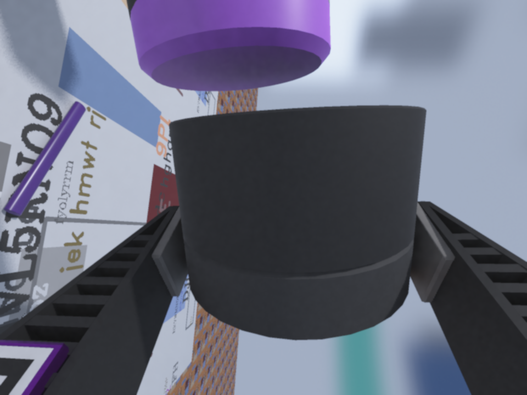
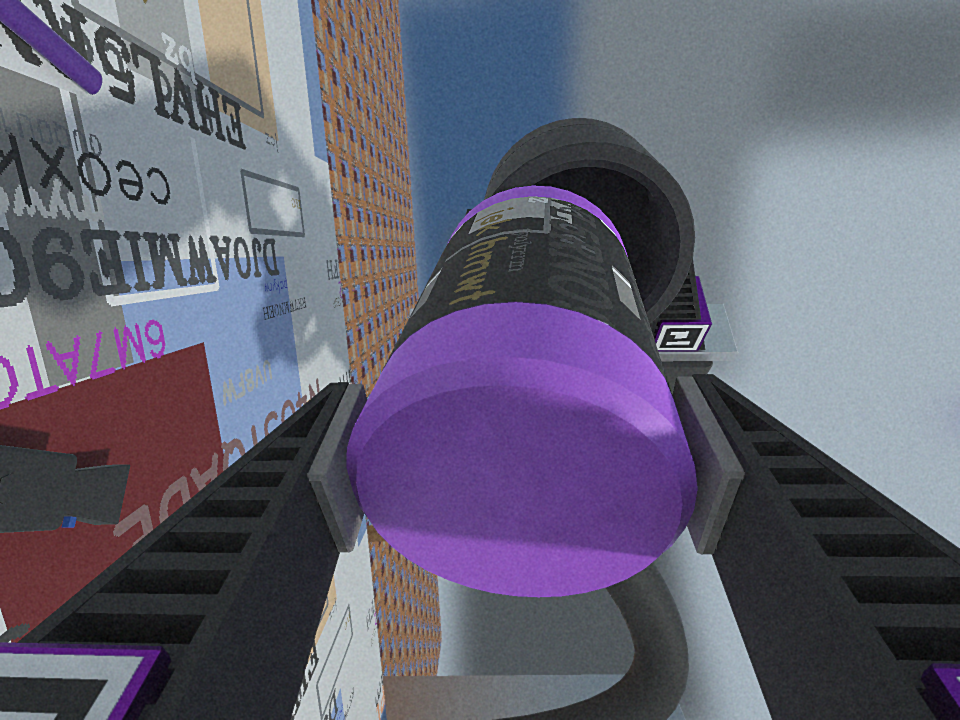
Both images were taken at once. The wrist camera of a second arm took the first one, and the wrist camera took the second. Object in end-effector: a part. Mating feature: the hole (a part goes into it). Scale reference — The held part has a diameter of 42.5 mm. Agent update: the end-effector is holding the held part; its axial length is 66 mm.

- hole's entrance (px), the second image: [580, 260]
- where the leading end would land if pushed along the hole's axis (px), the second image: [532, 258]
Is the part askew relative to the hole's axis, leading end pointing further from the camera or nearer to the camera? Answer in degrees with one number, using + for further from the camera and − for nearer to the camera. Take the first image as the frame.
0
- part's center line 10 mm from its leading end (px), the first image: [233, 27]
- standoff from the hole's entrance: 0.0108 m
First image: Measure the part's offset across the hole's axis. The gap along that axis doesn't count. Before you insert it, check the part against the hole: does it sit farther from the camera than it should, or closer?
Farther
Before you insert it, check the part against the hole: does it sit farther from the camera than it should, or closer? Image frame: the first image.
Farther
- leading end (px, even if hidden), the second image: [533, 276]
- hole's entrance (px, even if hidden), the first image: [290, 119]
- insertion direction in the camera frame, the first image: [0.05, 0.97, 0.24]
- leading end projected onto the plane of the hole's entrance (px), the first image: [241, 122]
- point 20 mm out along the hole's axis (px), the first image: [288, 24]
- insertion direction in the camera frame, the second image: [0.09, -0.57, 0.82]
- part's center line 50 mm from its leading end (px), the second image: [520, 418]
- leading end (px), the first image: [238, 75]
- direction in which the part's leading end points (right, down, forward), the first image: [0.09, 0.97, 0.23]
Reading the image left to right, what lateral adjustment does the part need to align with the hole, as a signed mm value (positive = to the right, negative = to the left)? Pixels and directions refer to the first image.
+11.9 mm
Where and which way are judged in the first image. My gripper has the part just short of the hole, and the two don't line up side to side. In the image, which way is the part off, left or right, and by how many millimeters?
Left, 11.9 mm
